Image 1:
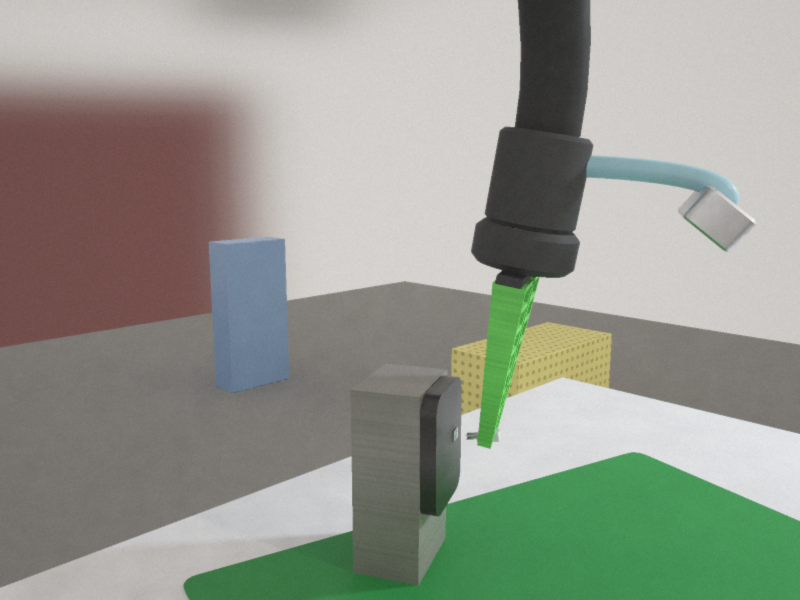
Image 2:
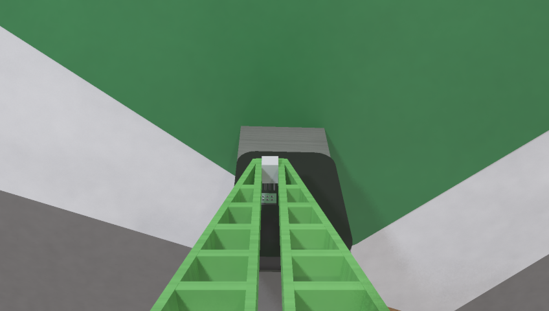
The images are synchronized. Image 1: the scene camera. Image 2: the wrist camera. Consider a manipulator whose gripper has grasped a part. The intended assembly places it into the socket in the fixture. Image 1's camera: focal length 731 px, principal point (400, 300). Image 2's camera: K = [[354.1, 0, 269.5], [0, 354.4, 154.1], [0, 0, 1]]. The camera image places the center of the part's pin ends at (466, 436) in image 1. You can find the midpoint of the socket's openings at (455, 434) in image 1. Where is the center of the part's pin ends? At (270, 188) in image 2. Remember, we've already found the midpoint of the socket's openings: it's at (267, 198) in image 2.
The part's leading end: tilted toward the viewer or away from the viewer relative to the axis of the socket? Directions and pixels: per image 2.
Away
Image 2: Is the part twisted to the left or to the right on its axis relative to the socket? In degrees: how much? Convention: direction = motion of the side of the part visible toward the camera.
Hard to tell from this view: probably between 12° left and 17° right. I'd look again from closer, or from another side.
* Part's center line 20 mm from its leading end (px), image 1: (495, 435)
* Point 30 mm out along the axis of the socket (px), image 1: (498, 439)
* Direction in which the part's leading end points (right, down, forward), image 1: [-0.95, 0.08, 0.32]
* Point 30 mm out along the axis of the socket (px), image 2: (269, 157)
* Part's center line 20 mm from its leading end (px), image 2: (270, 164)
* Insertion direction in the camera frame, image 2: [-0.03, 0.78, 0.62]
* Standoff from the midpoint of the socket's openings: 8 mm
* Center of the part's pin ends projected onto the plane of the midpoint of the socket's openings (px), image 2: (269, 198)
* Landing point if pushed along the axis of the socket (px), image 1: (455, 434)
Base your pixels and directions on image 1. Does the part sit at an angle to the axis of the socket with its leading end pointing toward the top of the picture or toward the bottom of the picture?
Down
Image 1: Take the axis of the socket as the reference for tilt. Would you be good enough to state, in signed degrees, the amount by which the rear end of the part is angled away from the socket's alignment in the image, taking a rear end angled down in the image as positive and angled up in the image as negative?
-8°
